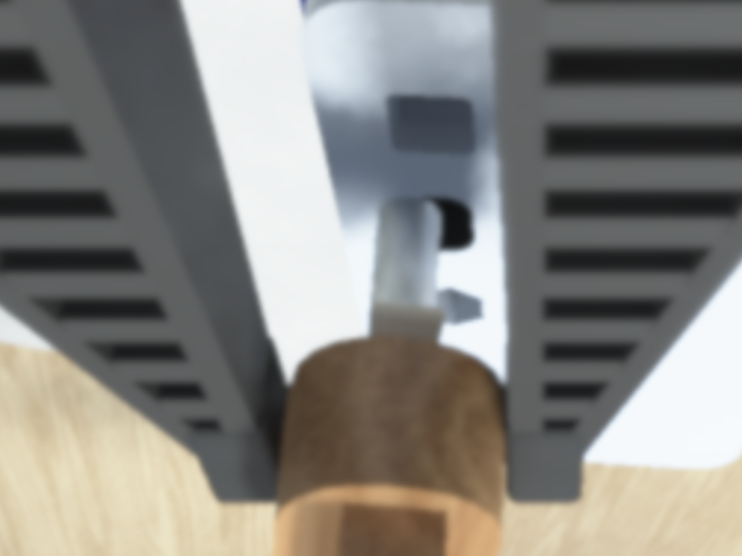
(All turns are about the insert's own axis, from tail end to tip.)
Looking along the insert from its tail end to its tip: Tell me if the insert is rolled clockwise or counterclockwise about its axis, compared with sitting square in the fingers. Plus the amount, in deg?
Clockwise, 11°
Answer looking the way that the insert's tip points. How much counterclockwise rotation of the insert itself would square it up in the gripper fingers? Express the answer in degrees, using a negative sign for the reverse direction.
11
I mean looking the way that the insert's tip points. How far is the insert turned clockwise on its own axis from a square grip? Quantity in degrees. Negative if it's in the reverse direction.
11
